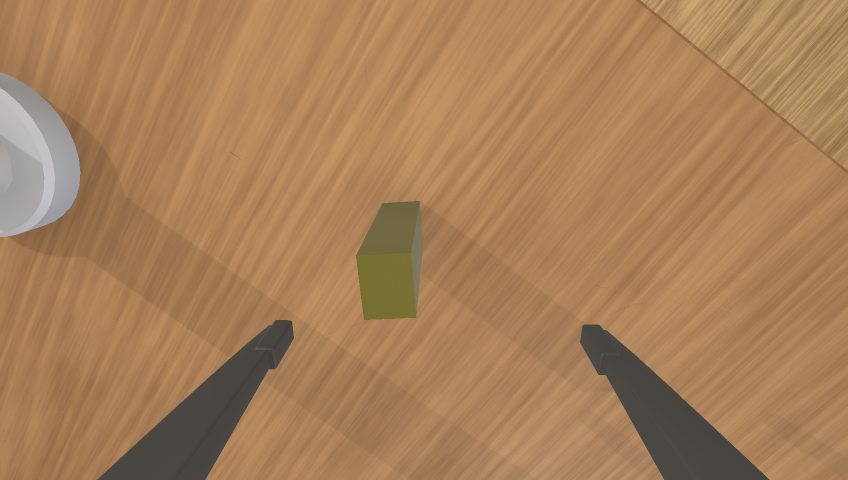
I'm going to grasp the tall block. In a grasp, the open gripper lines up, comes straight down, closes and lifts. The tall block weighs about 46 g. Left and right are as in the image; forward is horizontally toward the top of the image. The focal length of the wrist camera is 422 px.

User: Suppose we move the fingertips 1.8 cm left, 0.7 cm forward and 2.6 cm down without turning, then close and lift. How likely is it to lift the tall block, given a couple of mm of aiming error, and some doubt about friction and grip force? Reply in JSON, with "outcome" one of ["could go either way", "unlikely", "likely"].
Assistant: {"outcome": "likely"}
